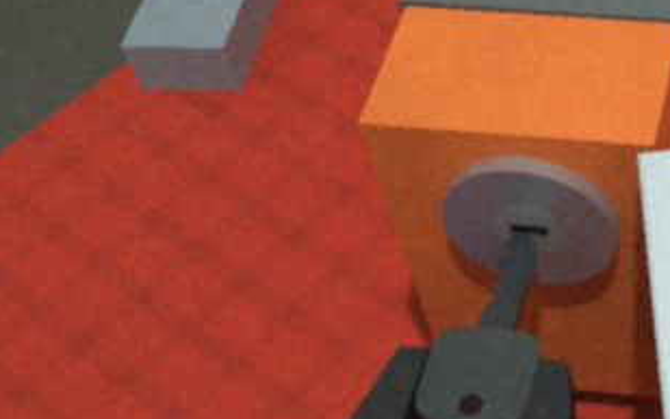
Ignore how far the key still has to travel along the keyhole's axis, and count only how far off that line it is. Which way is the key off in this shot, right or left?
It's off to the left.
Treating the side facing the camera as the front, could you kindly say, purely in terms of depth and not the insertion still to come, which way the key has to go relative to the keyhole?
Toward the front
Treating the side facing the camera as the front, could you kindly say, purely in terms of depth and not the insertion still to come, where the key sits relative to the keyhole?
Behind it
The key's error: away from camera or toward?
Away from the camera.
